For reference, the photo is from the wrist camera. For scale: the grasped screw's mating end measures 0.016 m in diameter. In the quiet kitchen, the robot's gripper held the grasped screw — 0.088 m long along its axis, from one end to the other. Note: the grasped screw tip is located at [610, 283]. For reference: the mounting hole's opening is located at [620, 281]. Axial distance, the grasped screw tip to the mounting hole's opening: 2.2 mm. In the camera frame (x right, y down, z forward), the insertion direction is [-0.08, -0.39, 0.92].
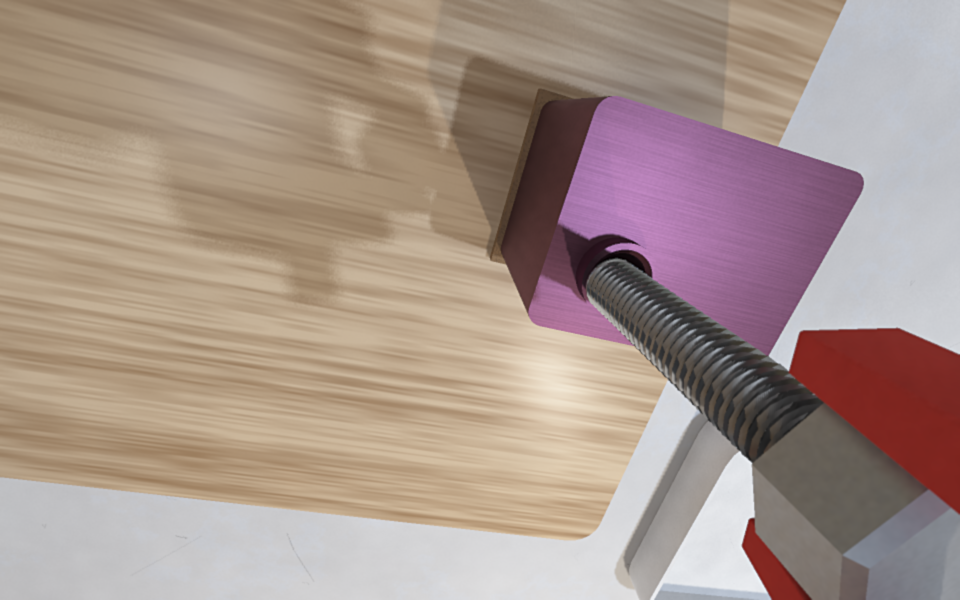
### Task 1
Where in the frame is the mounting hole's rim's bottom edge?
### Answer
[617, 306]
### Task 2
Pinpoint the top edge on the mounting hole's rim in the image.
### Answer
[623, 254]
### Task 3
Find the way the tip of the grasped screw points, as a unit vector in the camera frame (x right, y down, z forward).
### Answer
[-0.17, -0.39, 0.90]
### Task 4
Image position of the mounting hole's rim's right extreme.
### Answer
[647, 280]
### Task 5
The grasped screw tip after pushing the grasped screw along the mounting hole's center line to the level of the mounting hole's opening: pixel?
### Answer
[608, 281]
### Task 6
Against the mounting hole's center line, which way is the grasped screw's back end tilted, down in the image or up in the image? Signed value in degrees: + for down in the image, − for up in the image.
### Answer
0.5
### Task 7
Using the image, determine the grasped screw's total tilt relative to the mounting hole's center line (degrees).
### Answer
5.1 deg
